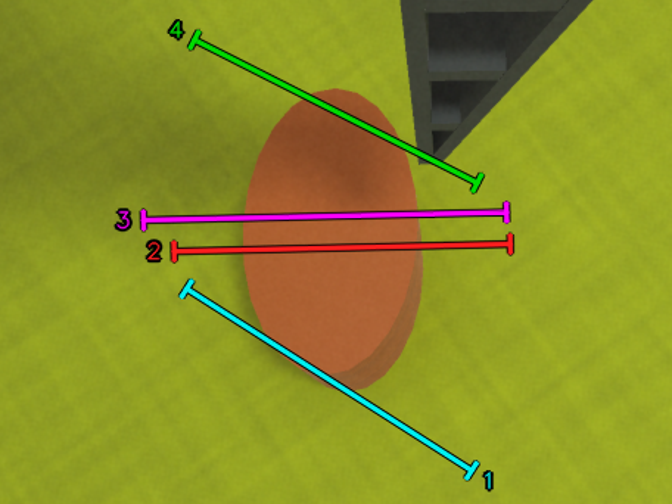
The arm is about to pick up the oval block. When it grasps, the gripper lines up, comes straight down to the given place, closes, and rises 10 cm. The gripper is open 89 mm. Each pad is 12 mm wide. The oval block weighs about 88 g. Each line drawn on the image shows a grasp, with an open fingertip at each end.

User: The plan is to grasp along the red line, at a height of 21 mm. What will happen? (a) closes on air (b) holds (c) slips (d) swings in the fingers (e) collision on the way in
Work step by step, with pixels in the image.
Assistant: Open fingertips: [174, 251] and [510, 244]
Way in: clear.
The fingers overlap it by 21 mm from their tips.
Width at the pads: 41 mm
Once gripped, the pads press on it head-on.
Weight: about 88 g
Center of mass: [341, 249], 1 mm horizontally from the middle of where it's gripped
The pads can hold that.
Answer: b
